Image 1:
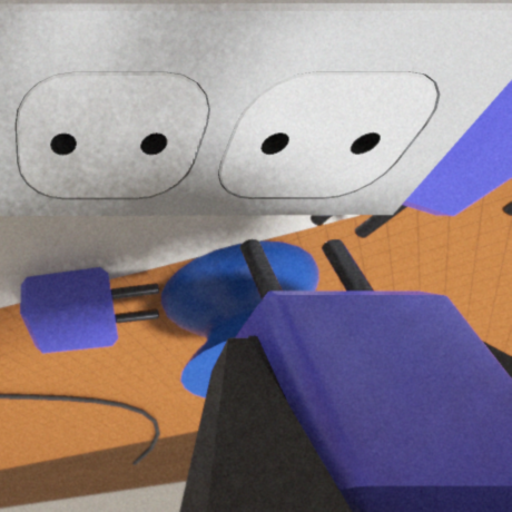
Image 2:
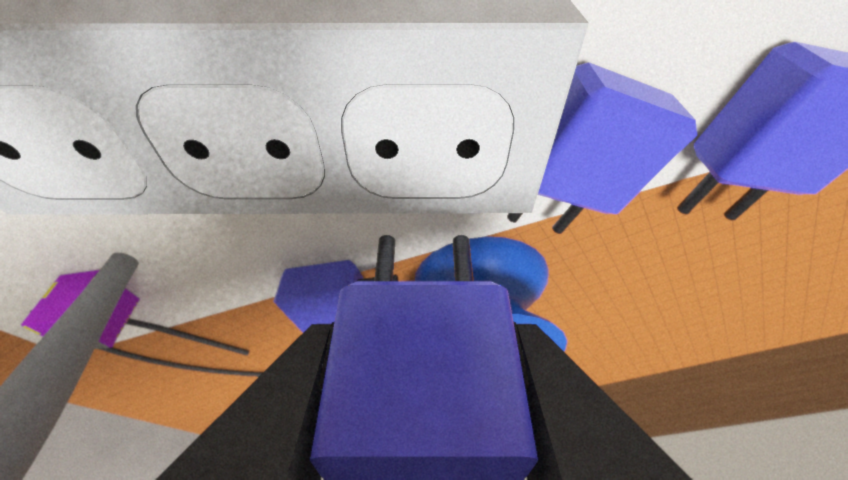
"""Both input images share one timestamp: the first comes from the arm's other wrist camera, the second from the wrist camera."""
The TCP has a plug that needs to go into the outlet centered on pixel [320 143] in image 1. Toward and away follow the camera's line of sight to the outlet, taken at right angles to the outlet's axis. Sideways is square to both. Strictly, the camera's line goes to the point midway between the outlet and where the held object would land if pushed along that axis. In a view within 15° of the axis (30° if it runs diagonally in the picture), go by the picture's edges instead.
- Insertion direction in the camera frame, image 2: [0.00, -0.75, 0.66]
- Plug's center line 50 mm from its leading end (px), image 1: x=420, y=487
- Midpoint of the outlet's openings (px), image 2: x=427, y=149
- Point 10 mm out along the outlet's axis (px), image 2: x=427, y=176
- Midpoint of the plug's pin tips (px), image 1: x=290, y=243

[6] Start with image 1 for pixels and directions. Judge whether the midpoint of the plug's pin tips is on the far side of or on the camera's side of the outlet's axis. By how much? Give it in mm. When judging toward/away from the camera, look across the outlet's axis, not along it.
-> Far side, 14.5 mm

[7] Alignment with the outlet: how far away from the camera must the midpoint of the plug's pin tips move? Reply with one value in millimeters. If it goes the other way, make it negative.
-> -14.5
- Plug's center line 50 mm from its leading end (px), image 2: x=424, y=458
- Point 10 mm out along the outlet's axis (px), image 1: x=343, y=174

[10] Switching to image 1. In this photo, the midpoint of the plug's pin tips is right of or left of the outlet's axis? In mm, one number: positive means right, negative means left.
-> -15.0

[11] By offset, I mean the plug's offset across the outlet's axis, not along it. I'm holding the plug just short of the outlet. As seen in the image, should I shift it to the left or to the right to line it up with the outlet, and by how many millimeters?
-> To the right, 15.0 mm

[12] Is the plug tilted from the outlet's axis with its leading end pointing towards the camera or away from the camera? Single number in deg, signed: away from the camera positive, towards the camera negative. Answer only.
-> 0
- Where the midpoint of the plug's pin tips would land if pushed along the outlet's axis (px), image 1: x=274, y=214
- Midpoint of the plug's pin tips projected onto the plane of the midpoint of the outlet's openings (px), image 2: x=423, y=213
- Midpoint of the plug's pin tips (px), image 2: x=424, y=239

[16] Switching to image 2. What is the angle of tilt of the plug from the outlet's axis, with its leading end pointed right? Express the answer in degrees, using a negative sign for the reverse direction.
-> 0

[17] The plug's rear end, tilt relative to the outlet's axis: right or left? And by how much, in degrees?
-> 0°

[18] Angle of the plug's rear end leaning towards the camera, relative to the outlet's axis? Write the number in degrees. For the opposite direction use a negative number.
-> 0
